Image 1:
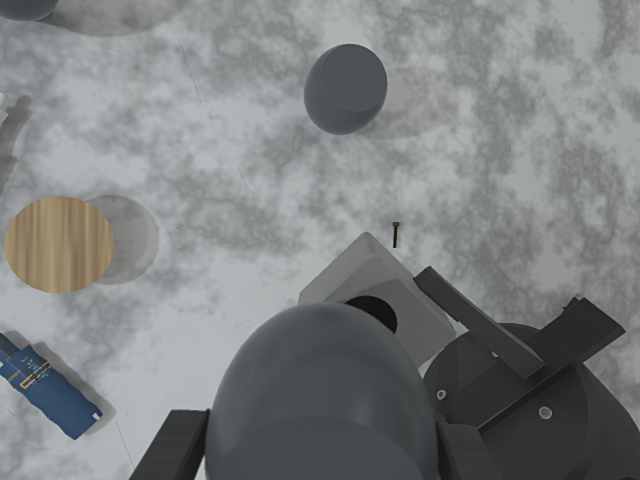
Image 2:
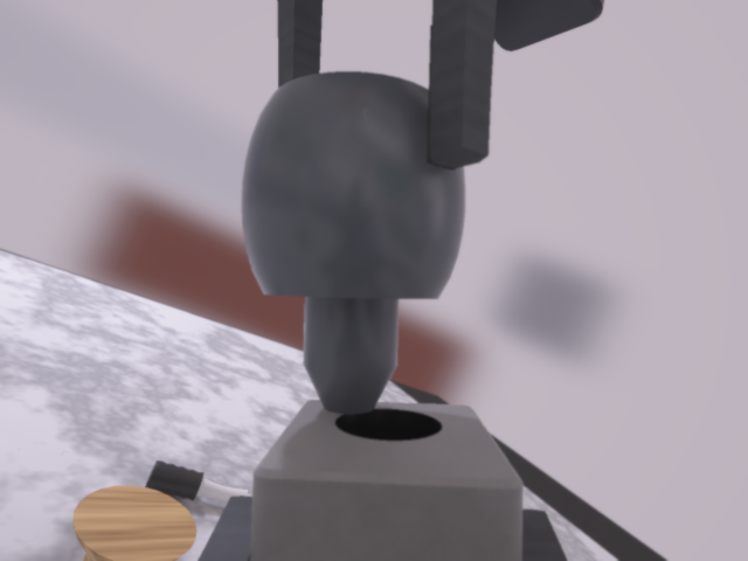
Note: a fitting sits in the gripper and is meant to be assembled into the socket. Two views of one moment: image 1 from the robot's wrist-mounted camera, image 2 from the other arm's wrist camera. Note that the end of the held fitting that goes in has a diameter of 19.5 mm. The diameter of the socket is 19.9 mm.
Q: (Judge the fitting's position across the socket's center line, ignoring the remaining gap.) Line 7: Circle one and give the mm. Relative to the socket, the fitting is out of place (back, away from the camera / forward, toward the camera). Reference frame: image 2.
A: Back, away from the camera, 10 mm
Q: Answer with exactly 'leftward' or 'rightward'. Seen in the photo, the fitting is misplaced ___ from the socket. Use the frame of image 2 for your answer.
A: leftward
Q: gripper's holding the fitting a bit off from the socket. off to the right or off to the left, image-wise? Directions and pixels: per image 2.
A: to the left
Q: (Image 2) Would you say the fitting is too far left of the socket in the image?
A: Yes
